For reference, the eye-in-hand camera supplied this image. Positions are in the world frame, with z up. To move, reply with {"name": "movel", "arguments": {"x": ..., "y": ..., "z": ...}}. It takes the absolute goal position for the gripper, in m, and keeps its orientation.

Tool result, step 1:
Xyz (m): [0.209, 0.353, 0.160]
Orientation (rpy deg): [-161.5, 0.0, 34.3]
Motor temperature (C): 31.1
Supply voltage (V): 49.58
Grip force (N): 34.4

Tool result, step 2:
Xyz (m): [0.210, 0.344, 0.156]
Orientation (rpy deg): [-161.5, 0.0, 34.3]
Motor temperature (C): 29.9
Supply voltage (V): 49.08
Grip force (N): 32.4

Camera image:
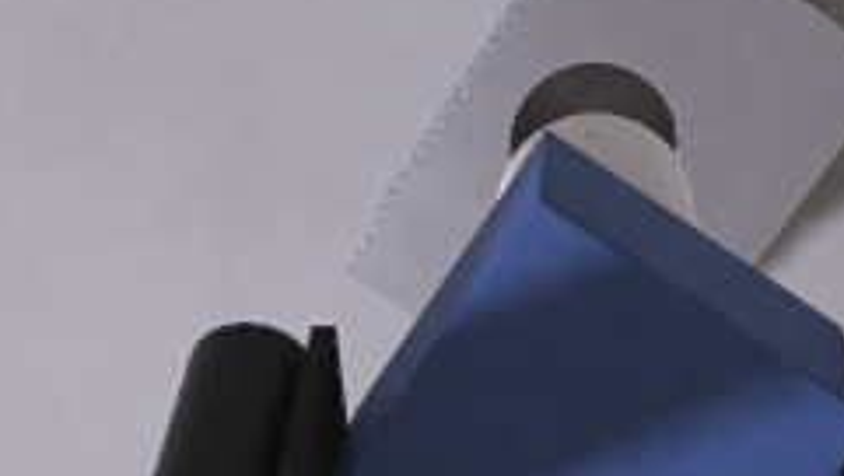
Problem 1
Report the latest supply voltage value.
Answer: 49.08 V

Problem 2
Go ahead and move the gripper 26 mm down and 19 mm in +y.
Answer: {"name": "movel", "arguments": {"x": 0.210, "y": 0.363, "z": 0.130}}

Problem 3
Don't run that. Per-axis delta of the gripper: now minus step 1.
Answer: [0.001, -0.009, -0.004]
